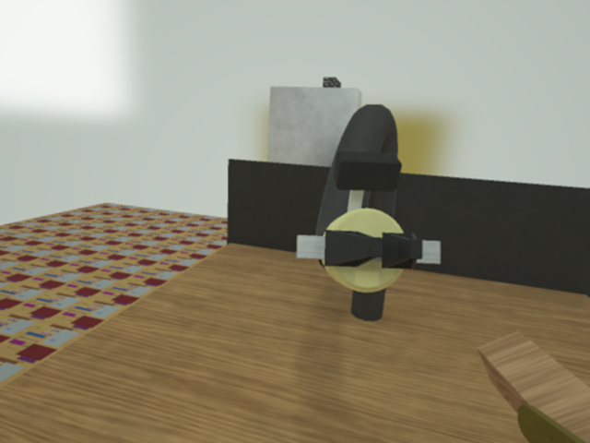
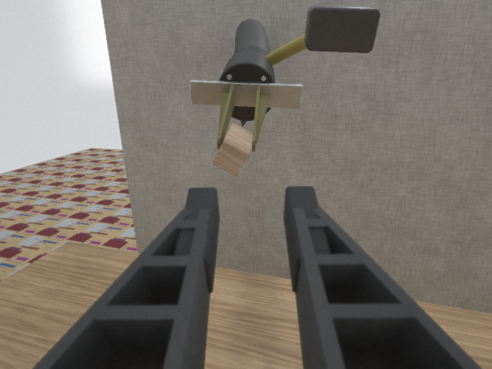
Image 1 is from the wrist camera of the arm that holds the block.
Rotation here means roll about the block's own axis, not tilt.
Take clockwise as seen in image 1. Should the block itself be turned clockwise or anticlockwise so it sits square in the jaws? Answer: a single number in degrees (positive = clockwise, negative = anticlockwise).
25

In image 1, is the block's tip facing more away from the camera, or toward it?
Away
